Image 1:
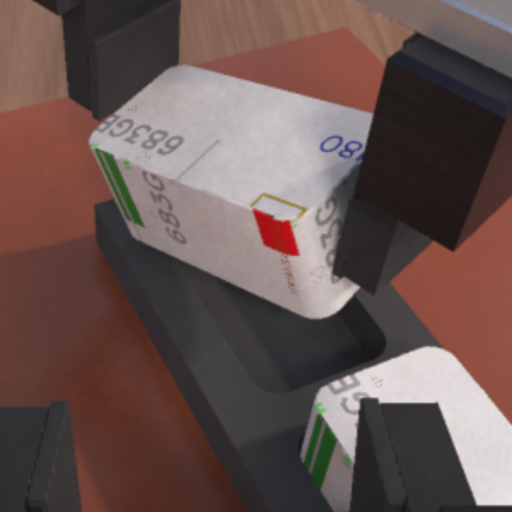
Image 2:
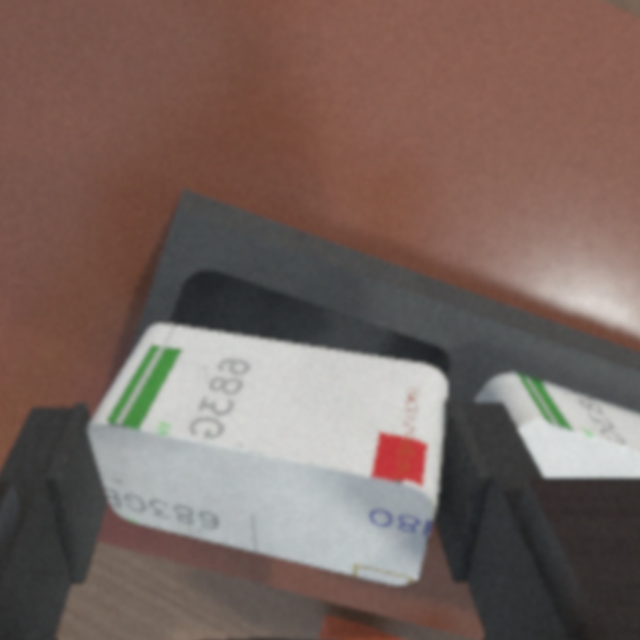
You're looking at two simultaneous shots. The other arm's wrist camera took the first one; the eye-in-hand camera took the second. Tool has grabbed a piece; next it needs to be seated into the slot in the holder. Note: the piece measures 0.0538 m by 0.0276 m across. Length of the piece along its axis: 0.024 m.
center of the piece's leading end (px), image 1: [258, 229]
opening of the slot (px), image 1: [262, 274]
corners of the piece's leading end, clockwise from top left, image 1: [122, 233], [207, 153], [415, 226], [325, 327]
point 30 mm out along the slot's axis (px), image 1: [280, 161]
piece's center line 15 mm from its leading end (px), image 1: [240, 171]
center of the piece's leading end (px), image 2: [288, 398]
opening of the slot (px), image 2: [301, 369]
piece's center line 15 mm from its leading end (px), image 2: [266, 461]
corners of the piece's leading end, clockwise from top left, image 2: [142, 319], [451, 367], [428, 473], [163, 421]
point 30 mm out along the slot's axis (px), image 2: [311, 474]
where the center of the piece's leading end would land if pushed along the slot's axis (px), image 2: [286, 367]
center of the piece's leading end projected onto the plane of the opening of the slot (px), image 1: [253, 265]
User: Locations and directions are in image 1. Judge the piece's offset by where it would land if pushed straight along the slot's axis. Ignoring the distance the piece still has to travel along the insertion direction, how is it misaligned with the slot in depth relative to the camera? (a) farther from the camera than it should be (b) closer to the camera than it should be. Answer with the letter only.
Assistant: a
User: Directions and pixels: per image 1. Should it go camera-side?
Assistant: Yes.
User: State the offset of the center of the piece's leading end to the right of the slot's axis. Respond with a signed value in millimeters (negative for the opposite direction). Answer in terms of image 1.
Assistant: -2.1
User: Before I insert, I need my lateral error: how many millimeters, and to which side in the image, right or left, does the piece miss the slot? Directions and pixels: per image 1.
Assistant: 2.1 mm, left
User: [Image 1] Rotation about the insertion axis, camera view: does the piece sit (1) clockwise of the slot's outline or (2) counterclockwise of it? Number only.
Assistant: 2
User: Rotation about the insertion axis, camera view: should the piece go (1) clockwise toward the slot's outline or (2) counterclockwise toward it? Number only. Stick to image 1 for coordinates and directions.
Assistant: 1
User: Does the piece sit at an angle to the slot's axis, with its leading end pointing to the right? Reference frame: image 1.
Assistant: yes
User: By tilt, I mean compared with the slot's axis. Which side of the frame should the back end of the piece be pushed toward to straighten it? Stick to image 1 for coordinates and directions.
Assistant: Right
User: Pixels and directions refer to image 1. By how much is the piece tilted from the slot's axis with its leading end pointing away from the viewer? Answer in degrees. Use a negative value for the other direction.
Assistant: 0
